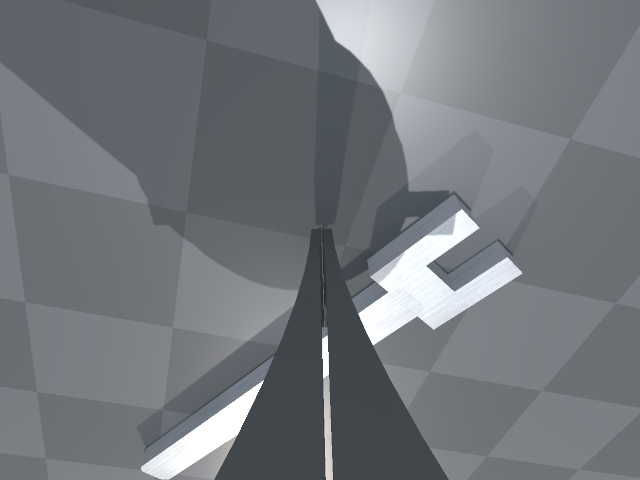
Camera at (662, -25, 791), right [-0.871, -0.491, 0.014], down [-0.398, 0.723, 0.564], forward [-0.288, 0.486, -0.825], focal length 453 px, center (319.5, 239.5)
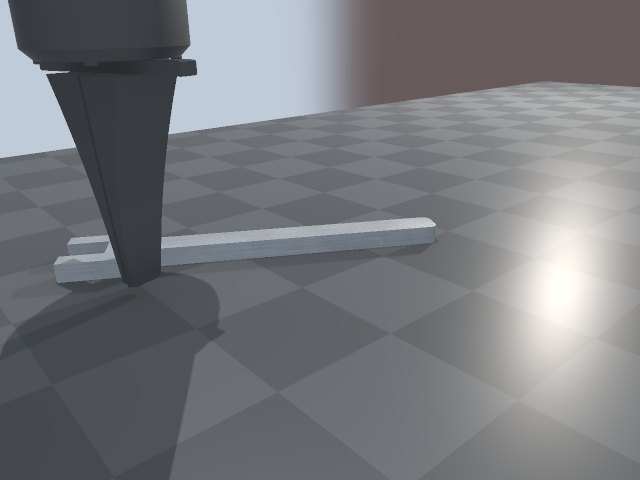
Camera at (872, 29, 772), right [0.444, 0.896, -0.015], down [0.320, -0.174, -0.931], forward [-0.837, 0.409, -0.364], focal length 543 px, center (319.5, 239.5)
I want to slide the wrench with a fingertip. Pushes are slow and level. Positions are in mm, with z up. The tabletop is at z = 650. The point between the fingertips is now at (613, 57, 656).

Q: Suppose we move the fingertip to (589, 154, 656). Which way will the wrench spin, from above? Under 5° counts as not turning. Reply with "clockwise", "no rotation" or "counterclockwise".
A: counterclockwise

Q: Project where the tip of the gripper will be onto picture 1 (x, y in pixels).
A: (265, 409)
